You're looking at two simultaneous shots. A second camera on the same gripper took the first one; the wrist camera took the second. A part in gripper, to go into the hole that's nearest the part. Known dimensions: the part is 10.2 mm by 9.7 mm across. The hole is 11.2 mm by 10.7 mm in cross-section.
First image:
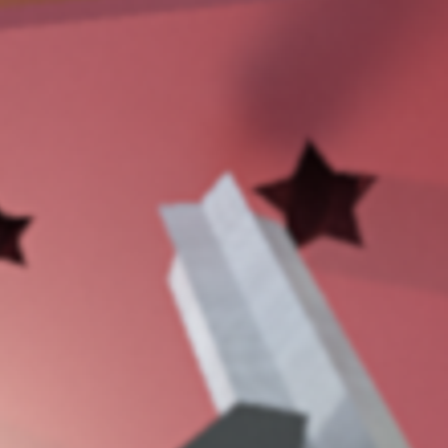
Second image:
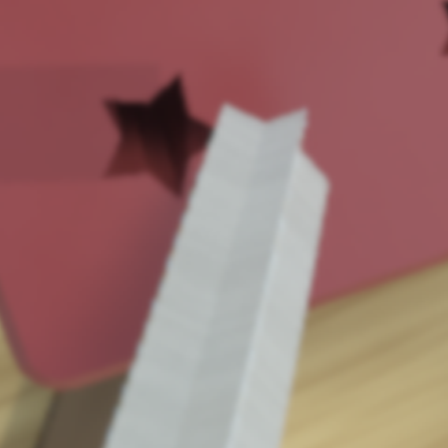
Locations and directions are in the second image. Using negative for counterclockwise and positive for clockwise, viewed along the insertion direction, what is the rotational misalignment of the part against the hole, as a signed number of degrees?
+19°
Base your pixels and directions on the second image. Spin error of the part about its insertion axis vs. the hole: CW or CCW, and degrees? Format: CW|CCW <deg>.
CW 19
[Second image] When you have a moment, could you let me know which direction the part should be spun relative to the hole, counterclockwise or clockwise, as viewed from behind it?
Counterclockwise
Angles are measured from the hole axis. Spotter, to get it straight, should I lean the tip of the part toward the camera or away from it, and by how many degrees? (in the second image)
Away from the camera, 3°
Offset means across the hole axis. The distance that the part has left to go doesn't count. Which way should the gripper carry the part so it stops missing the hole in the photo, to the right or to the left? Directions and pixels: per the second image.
It should carry it to the left.
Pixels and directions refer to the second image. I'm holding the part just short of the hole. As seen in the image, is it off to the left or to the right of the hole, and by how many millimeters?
To the right, 7.4 mm
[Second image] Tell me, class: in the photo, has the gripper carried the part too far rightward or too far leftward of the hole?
It has carried it too far rightward.
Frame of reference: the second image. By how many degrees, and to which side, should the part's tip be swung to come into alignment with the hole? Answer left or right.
14 degrees, left
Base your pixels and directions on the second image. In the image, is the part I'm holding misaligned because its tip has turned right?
Yes
